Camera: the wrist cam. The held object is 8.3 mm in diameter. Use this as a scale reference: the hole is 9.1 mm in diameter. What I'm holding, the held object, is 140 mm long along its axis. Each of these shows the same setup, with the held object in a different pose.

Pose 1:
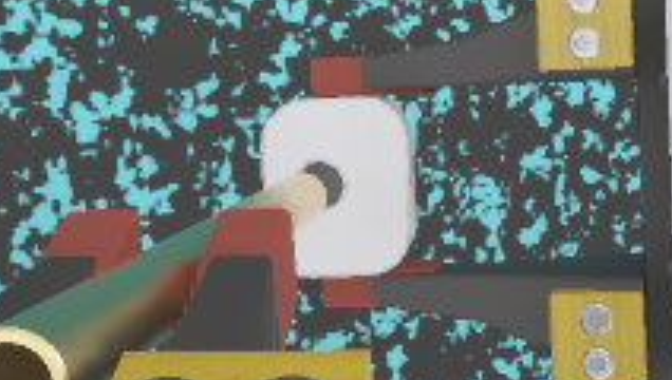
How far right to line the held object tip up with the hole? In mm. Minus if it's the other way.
-0.1
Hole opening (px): x=318, y=186
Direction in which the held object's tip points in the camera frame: [0.00, -0.05, 1.00]

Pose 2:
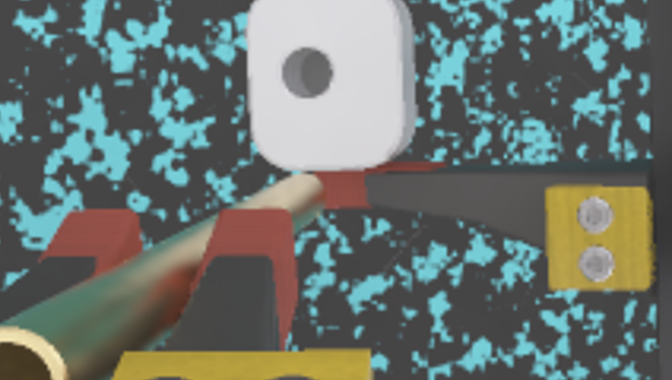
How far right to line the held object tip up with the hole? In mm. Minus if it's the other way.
-0.9
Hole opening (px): x=306, y=73
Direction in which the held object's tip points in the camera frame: [0.00, -0.05, 1.00]

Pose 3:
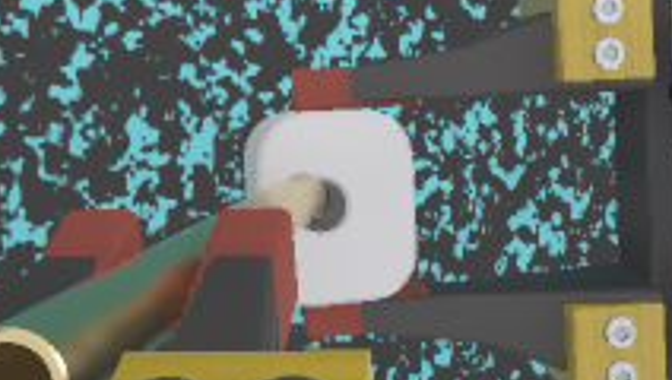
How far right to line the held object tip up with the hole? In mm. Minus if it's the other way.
+3.5
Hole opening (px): x=321, y=206
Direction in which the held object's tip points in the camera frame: [0.00, -0.05, 1.00]

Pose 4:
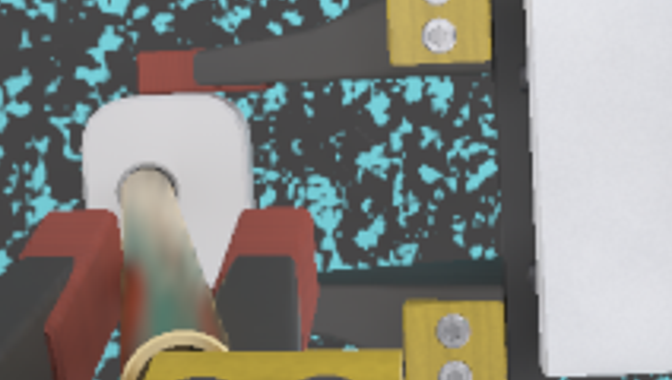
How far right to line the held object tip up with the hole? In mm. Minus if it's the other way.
-0.2
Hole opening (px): x=147, y=192
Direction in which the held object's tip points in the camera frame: [-0.26, -0.06, 0.96]

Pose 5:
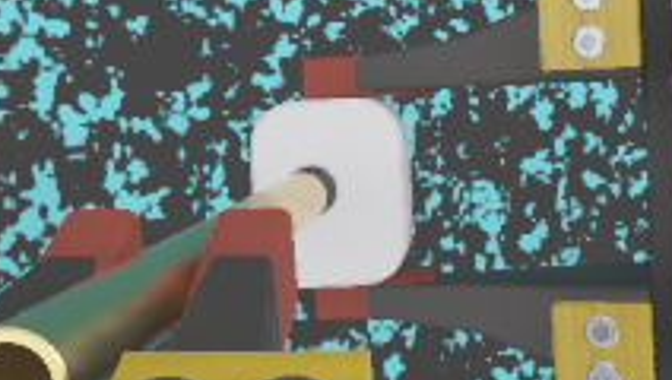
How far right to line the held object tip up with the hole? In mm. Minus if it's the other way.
0.0
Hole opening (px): x=310, y=191
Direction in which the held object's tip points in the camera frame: [0.00, -0.05, 1.00]

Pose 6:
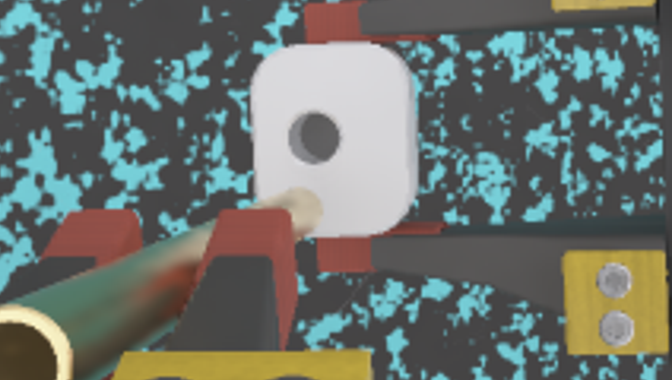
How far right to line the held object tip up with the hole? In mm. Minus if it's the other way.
+2.2
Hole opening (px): x=313, y=138
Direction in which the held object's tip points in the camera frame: [-0.01, -0.02, 1.00]

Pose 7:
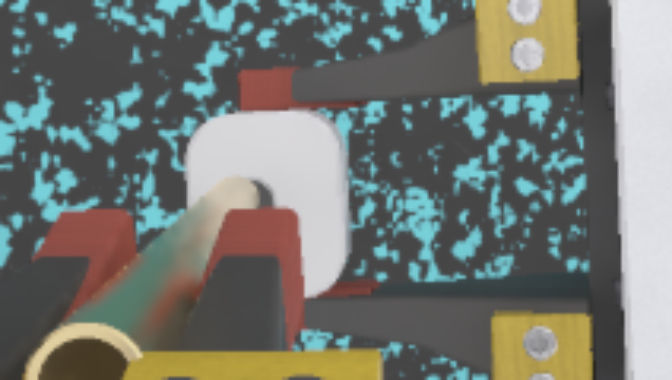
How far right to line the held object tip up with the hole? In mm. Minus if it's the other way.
+0.9
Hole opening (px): x=247, y=205
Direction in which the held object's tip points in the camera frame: [-0.12, -0.05, 0.99]

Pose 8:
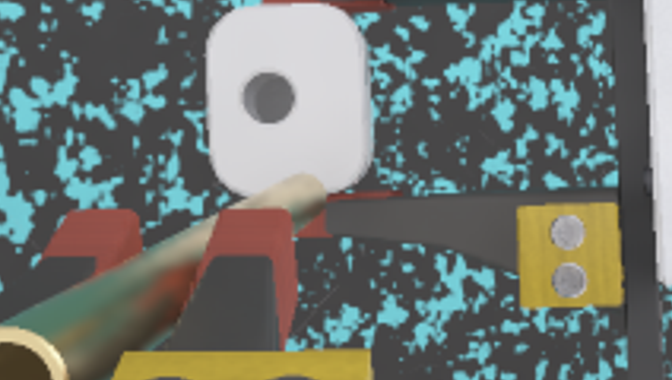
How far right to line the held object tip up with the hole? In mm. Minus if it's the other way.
-6.4
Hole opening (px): x=267, y=97
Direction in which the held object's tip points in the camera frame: [0.00, -0.05, 1.00]
